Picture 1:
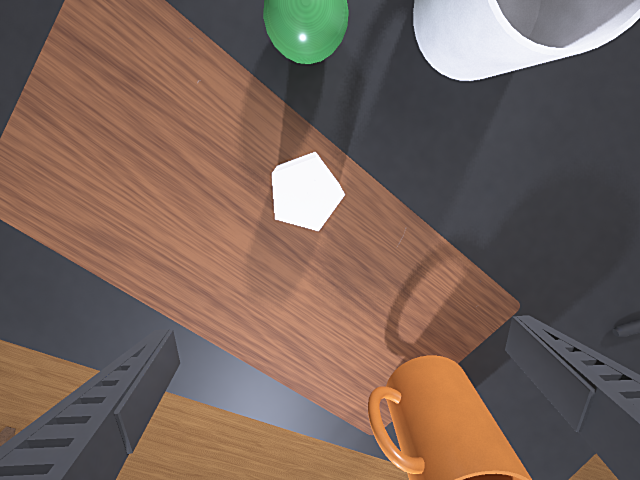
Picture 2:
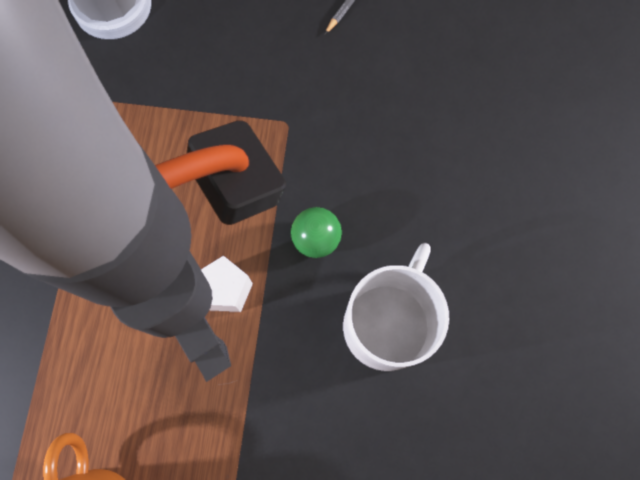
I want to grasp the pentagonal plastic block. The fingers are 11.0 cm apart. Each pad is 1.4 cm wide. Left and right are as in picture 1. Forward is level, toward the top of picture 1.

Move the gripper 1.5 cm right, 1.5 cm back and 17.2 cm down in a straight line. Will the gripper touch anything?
Yes
